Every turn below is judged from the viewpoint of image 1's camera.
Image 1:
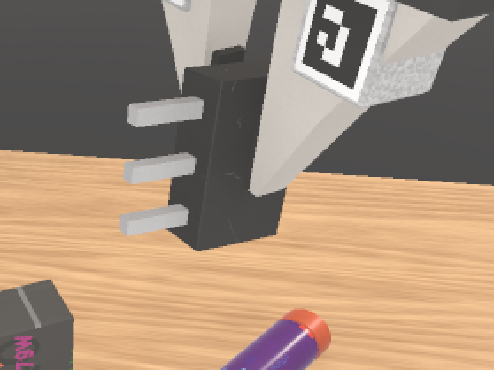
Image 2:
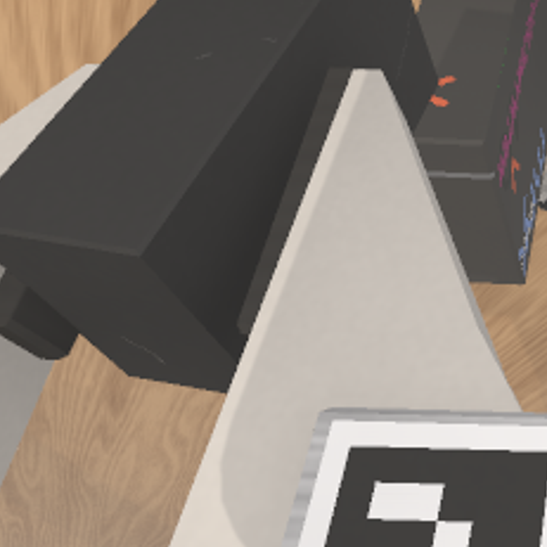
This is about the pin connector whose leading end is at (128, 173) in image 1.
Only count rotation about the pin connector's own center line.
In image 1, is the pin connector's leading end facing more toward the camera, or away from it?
Toward

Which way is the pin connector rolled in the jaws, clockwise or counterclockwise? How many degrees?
Counterclockwise, 8.4°

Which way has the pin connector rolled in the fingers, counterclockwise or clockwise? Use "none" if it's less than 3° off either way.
Counterclockwise
